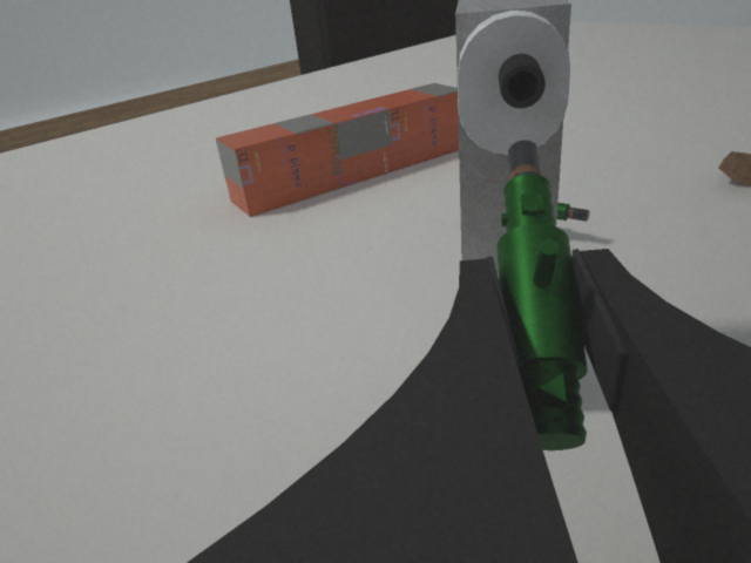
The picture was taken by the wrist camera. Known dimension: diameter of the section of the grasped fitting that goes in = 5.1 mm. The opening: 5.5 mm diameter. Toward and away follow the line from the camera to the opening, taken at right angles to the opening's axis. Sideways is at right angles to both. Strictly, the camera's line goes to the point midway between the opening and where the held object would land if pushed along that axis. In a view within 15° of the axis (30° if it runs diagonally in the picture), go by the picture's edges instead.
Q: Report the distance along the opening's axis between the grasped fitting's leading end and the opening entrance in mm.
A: Unclear from nearly end-on: about 5 to 18 mm. A side view would settle it.
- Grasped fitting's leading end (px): [522, 149]
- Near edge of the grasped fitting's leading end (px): [519, 140]
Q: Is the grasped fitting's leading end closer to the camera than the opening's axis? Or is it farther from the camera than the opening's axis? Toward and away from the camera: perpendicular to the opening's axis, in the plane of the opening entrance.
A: Farther
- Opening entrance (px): [522, 86]
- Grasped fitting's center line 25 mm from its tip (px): [535, 269]
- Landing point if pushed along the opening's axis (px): [518, 128]
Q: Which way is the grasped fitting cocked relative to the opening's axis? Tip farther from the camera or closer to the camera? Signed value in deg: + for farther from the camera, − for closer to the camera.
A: -27
